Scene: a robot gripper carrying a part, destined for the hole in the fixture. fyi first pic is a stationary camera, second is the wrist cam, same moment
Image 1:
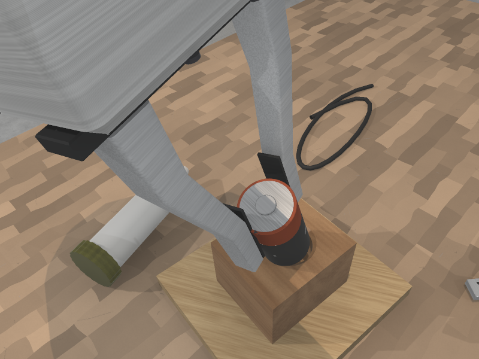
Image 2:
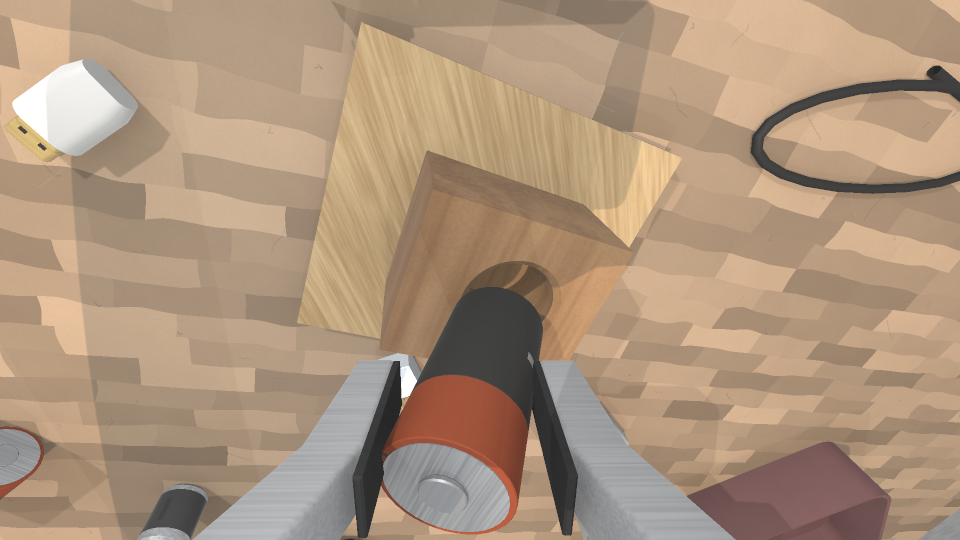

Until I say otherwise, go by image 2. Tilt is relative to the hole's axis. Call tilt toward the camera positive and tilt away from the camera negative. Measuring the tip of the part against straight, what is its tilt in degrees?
-8°

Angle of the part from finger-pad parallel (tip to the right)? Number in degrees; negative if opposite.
14
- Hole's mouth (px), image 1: [287, 241]
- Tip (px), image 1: [285, 242]
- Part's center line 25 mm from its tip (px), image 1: [276, 225]
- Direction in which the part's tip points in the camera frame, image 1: [0.24, 0.44, 0.86]
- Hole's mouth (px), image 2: [510, 306]
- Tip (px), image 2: [496, 326]
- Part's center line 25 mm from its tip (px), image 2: [476, 389]
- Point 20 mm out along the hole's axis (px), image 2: [528, 351]
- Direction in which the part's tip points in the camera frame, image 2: [0.22, -0.46, 0.86]
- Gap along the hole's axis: 7.1 mm
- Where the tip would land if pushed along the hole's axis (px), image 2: [492, 311]
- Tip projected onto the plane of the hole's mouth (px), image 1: [284, 249]
